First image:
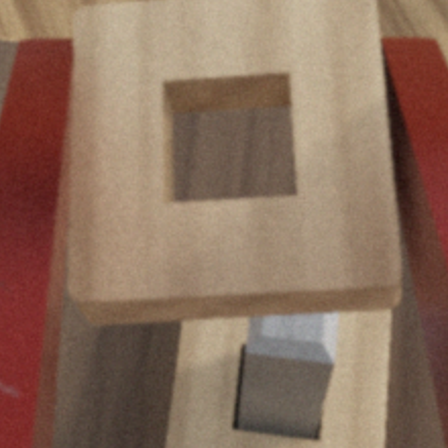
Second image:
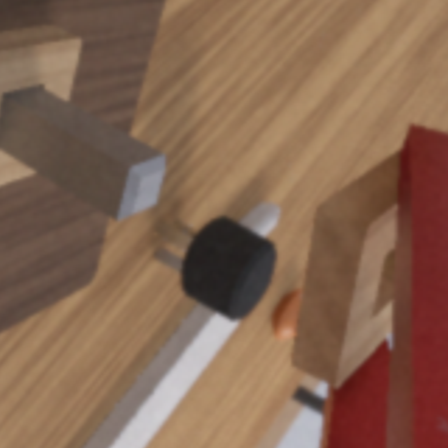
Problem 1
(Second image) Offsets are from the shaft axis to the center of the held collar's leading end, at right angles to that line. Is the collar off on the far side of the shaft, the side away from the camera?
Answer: No

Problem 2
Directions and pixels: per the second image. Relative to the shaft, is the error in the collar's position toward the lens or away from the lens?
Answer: Toward the lens

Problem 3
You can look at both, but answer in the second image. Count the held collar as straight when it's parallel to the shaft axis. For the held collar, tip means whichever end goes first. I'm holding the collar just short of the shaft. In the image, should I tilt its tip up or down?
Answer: Up

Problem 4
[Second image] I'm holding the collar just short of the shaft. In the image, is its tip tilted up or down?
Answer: Down

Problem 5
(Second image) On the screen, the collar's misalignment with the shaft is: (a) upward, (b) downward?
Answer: (a) upward

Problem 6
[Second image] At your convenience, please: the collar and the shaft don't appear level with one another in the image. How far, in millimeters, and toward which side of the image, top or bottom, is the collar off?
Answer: Toward the top, 7.9 mm

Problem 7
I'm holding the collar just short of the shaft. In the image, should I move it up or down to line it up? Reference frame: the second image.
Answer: down

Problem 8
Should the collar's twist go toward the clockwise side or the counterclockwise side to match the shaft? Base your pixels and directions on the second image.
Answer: clockwise

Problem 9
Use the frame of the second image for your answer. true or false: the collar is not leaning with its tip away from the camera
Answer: false

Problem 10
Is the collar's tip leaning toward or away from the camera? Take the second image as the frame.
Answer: It's leaning away from the camera.
